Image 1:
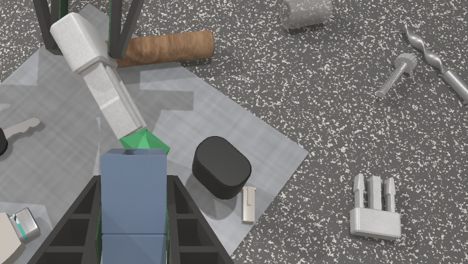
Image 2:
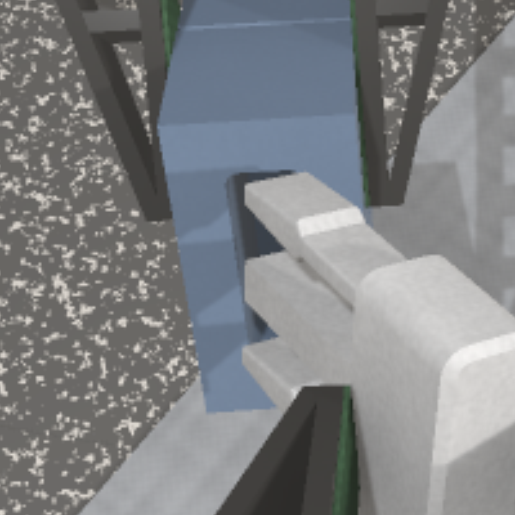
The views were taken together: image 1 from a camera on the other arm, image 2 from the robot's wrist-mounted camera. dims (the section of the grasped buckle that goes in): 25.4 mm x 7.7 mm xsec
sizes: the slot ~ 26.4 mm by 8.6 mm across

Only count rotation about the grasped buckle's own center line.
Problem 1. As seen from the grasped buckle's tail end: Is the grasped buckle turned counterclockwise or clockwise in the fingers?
clockwise
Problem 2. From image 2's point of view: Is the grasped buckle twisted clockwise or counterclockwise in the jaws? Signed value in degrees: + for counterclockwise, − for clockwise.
-9
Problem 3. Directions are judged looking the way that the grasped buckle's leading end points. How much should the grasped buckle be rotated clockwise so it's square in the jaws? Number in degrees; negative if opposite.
-9
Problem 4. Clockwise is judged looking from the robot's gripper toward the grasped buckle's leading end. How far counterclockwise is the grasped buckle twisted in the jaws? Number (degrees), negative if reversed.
-9
